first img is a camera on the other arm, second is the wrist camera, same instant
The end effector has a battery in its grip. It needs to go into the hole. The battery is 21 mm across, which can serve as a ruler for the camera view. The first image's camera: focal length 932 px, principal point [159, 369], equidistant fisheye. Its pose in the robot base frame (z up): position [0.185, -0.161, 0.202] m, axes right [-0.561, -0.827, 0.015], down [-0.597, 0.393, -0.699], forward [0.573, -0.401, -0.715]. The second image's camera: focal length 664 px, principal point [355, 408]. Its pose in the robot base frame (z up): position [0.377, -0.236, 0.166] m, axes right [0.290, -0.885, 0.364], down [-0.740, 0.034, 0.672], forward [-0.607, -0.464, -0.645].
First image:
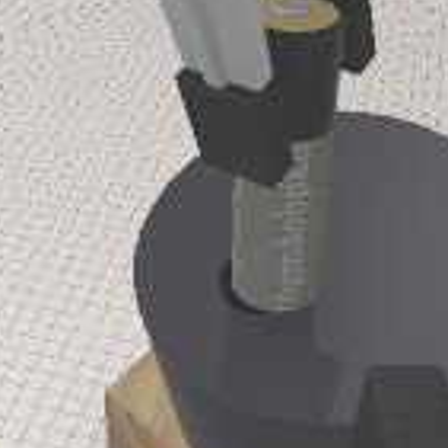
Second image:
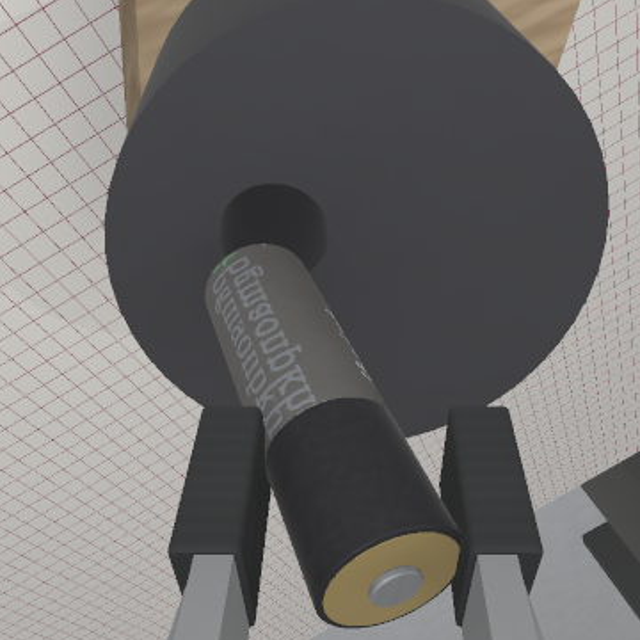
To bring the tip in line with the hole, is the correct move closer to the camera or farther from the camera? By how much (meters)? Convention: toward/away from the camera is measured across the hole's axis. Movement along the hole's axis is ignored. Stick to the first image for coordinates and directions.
farther, 0.008 m
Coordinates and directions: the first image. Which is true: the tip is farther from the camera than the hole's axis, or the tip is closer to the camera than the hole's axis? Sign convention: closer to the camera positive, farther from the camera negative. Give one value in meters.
0.008
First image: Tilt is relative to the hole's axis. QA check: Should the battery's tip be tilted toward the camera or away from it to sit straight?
The tip should be tilted 11.1° away from the camera.
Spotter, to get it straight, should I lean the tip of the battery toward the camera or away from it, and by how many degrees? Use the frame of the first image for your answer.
Away from the camera, 11.1°
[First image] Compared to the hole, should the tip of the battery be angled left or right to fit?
Right.
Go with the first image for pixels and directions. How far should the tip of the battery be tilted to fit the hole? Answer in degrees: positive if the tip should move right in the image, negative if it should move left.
+9.8°
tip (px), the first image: [275, 283]
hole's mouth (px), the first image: [260, 278]
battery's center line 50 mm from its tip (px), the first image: [286, 98]
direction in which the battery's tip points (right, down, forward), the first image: [0.03, 0.71, 0.71]
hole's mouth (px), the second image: [274, 235]
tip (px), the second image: [257, 290]
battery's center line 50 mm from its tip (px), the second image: [341, 470]
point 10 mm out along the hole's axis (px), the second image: [274, 262]
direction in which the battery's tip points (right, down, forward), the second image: [-0.35, -0.65, 0.68]
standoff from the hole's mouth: 0.007 m
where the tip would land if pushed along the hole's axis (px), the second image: [258, 271]
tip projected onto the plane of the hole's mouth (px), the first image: [277, 302]
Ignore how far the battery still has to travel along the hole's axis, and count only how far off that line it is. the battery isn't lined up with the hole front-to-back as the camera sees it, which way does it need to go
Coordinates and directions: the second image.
forward, toward the camera
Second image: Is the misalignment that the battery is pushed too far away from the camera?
Yes
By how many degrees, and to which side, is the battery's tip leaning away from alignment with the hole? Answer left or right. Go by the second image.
14.7 degrees, left
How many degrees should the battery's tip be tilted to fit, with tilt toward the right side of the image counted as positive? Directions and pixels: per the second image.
14.7°
